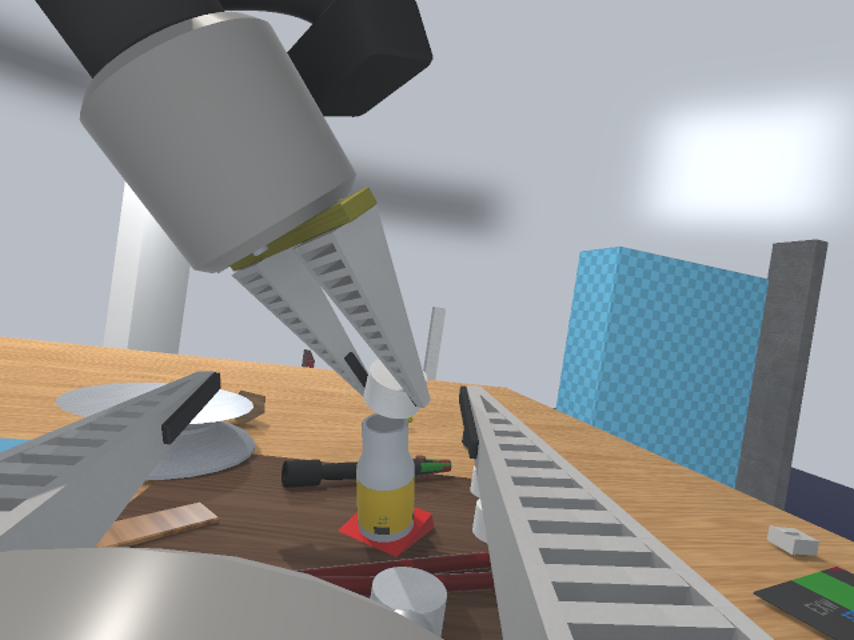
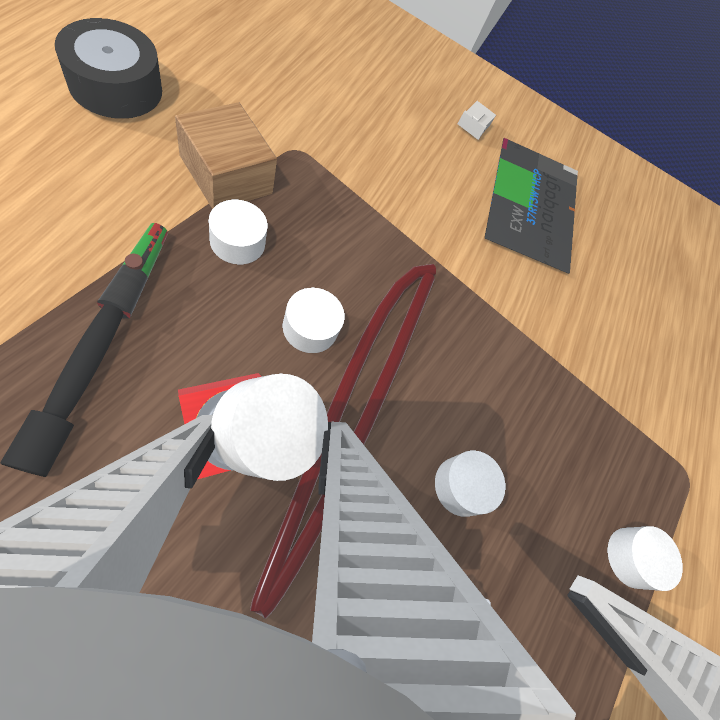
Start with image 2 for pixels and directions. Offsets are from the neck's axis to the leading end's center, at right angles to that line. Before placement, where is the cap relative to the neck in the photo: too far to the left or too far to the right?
It's too far to the right.
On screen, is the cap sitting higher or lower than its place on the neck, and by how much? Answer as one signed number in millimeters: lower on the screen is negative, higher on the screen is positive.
+1.6 mm
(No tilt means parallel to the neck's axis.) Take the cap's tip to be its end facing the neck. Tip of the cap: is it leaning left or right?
Left.
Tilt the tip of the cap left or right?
Right
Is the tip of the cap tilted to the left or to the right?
The tip is tilted to the left.
